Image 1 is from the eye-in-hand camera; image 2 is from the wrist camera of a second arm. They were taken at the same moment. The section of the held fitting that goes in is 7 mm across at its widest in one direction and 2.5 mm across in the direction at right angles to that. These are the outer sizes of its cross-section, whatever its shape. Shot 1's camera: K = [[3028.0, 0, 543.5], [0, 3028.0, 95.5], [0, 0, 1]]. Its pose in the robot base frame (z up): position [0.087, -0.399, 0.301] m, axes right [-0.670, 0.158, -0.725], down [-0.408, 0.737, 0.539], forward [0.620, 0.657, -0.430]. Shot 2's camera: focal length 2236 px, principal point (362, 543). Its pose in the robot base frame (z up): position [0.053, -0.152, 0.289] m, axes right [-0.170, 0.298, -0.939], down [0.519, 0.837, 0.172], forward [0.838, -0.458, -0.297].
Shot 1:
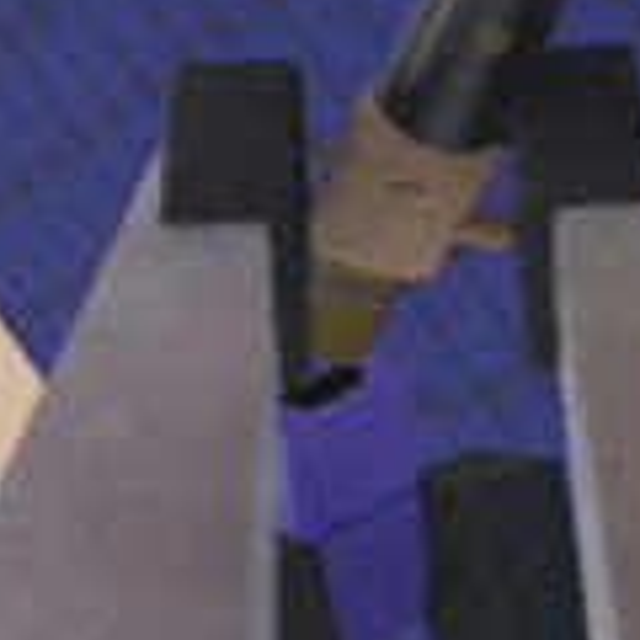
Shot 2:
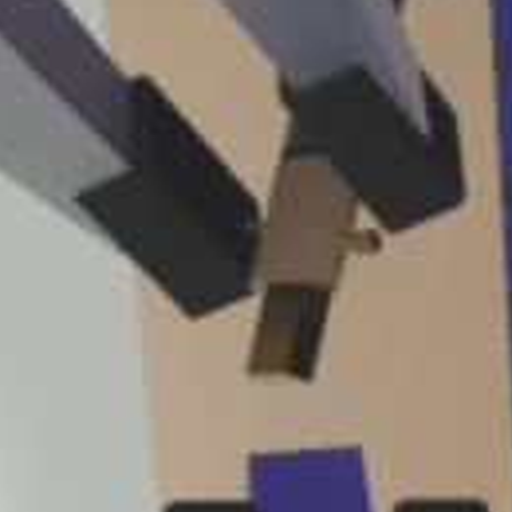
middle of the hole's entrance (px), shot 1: (325, 387)
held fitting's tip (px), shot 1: (321, 345)
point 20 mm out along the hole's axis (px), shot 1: (298, 154)
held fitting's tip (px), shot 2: (272, 378)
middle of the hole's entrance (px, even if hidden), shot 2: (302, 466)
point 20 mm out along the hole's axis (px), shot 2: (273, 287)
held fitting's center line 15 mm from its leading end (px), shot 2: (307, 226)
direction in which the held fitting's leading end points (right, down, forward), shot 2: [-0.21, 0.94, -0.27]
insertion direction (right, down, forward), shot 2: [0.15, 0.85, -0.50]
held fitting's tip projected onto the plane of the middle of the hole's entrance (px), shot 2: (282, 445)
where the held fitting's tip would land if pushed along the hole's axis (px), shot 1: (330, 426)
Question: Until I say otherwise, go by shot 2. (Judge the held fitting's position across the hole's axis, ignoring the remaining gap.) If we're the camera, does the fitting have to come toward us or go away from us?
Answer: away from us
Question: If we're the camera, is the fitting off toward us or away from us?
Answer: toward us
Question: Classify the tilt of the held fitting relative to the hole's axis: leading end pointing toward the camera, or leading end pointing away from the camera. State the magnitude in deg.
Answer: 13.9° away
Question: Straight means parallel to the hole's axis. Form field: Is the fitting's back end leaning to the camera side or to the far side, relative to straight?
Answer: The back end leans 13.9° to the camera side.
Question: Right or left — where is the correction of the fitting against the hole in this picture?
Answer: Right
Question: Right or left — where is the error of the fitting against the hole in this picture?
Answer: Left
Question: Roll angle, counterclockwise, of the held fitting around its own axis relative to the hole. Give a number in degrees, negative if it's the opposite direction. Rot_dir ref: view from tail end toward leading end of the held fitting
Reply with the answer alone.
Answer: -35.2
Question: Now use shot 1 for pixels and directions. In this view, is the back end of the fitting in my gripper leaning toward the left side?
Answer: No
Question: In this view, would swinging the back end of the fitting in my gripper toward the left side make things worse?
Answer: No
